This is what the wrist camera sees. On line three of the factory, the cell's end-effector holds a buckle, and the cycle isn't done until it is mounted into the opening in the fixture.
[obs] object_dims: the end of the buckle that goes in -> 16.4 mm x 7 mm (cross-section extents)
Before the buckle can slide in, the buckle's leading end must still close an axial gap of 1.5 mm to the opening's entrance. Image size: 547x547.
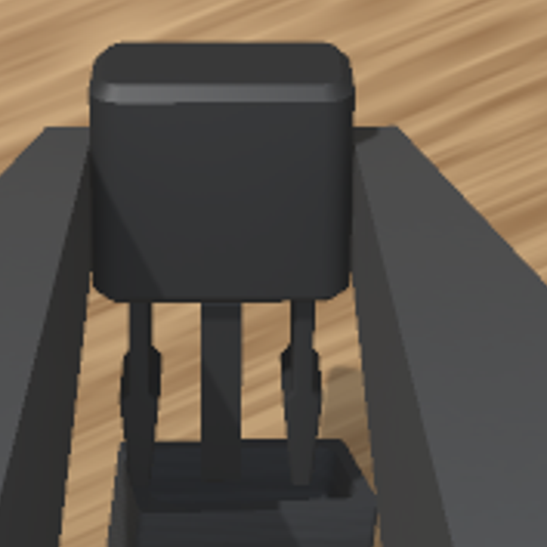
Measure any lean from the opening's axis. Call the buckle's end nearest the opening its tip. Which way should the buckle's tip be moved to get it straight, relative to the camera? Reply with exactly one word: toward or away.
toward
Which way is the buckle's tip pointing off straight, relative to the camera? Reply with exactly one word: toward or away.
away
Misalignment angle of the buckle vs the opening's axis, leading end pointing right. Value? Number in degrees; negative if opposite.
6.2
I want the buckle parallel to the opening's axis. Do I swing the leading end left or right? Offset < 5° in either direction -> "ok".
Left
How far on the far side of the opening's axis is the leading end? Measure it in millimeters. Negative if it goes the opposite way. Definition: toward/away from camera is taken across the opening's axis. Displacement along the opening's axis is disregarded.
-1
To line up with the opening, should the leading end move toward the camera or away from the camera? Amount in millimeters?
Away, 1 mm
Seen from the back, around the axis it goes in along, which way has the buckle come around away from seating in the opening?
Clockwise
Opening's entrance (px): (247, 473)
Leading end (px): (221, 457)
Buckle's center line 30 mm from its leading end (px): (222, 126)
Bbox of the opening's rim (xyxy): [135, 446, 361, 504]
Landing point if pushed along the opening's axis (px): (218, 473)
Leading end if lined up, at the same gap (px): (249, 457)
